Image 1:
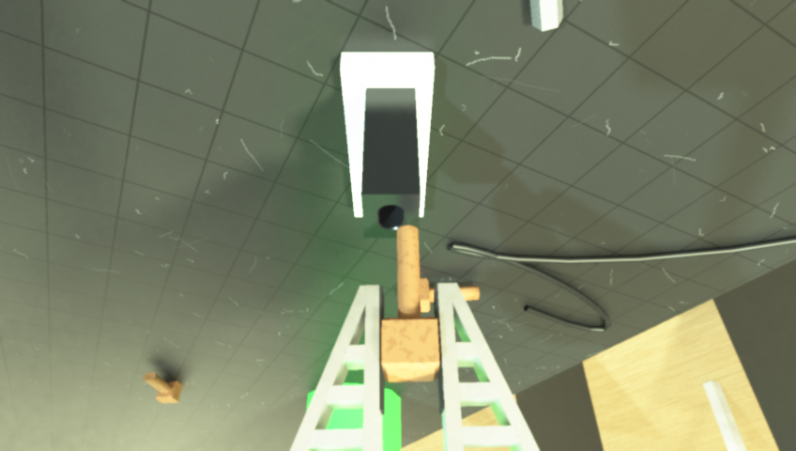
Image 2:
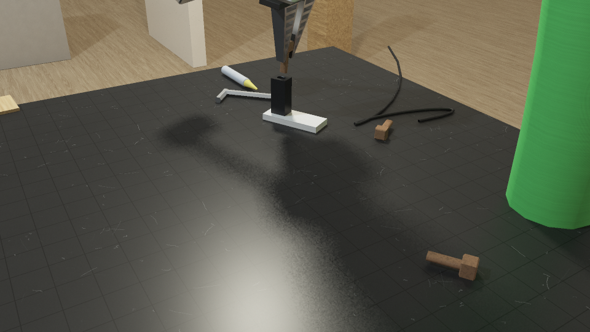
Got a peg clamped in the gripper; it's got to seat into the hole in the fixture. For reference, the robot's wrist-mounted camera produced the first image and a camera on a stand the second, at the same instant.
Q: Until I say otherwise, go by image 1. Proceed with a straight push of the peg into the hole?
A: No. Swing the peg's tail end 5° toward the camera, pivoting on its tip. Roll it 2° clockwise, as seen from its tail end. Move the peg 4.3 mm left. Then slide it straight in.
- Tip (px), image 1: (407, 234)
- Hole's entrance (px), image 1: (391, 217)
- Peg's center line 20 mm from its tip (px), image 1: (409, 305)
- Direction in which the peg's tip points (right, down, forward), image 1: [-0.01, -0.85, 0.53]
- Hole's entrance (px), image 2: (281, 77)
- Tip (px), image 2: (283, 72)
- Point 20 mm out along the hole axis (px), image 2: (281, 60)
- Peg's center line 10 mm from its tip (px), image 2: (284, 63)
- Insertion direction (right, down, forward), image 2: [-0.01, 0.87, 0.50]
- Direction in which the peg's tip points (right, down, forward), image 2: [-0.09, 0.84, 0.53]
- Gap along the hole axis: 5.4 mm
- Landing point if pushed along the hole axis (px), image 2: (283, 76)
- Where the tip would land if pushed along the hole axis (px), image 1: (407, 218)
